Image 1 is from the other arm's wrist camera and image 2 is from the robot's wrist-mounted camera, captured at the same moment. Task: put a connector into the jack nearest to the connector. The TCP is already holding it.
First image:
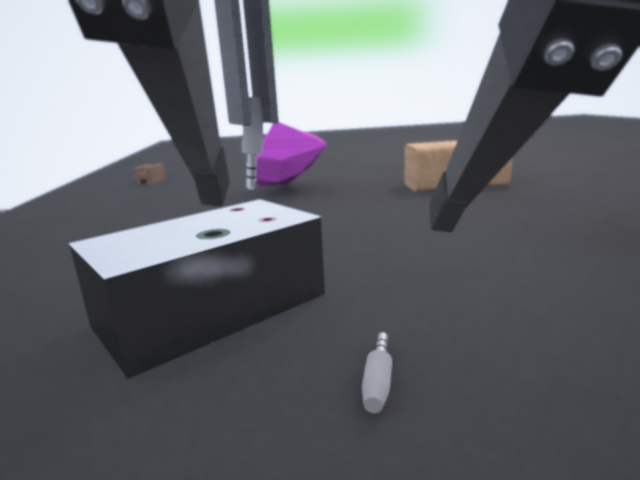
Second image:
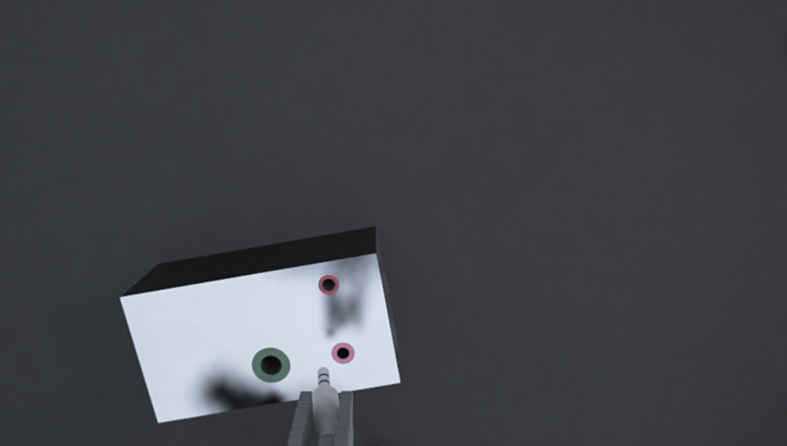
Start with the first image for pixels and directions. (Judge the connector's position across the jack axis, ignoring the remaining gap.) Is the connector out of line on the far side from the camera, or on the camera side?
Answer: On the camera side, 1 mm.

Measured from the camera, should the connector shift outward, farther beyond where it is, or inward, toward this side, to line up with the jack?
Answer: Outward

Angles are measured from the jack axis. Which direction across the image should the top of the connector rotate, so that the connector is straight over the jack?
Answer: Left

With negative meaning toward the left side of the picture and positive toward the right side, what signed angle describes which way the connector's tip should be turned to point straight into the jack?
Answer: +8°

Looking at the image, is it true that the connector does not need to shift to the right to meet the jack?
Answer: No

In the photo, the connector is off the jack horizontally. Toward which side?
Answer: The left side
